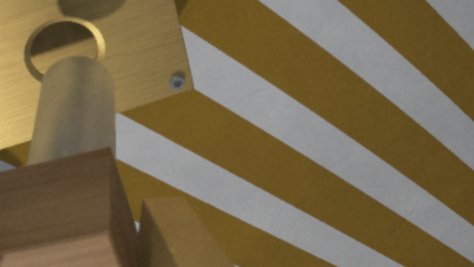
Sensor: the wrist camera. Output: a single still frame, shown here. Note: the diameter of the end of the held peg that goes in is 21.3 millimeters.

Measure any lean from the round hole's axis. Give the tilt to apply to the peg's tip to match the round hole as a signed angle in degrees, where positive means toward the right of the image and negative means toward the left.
-9°
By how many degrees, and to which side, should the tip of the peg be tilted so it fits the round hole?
9° to the left
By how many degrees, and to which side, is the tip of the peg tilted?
9° to the right
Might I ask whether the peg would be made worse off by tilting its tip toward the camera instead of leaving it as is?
No
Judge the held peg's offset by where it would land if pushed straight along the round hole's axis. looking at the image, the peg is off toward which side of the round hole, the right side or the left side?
the right side
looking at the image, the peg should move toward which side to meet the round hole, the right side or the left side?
the left side
